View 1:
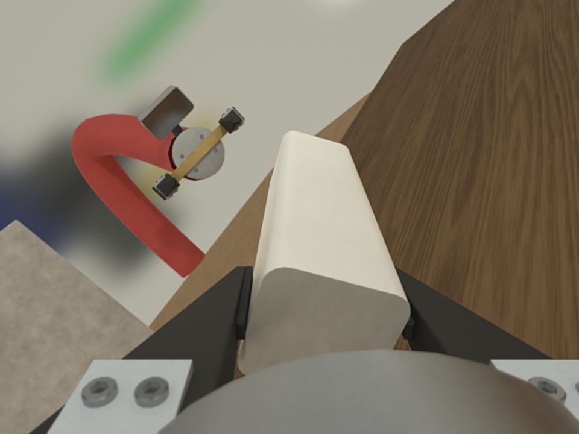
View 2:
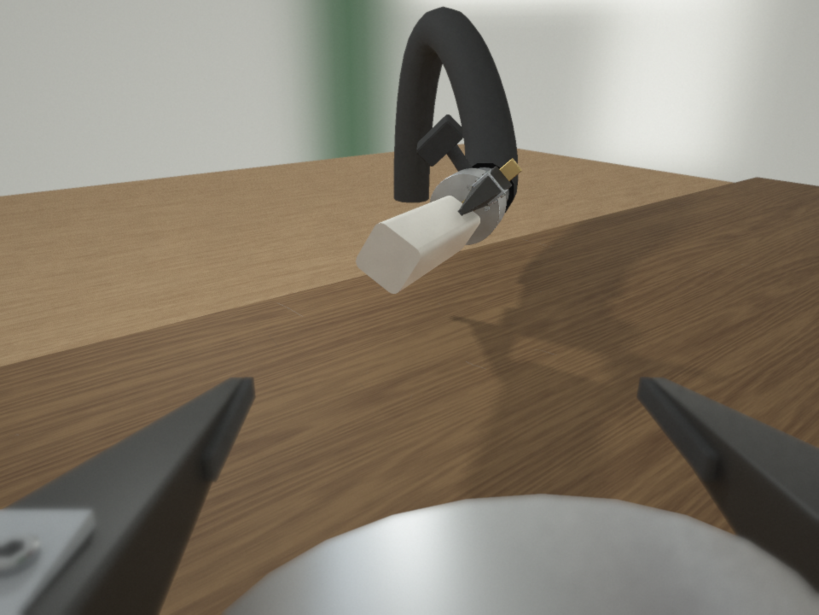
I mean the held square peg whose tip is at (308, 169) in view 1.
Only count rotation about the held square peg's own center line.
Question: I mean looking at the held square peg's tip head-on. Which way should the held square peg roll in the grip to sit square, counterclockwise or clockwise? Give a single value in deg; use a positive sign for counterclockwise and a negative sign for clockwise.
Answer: -15
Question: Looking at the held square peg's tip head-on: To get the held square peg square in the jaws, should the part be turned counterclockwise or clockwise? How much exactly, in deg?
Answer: clockwise, 15°
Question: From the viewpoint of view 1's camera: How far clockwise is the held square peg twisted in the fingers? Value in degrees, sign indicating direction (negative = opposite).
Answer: 15
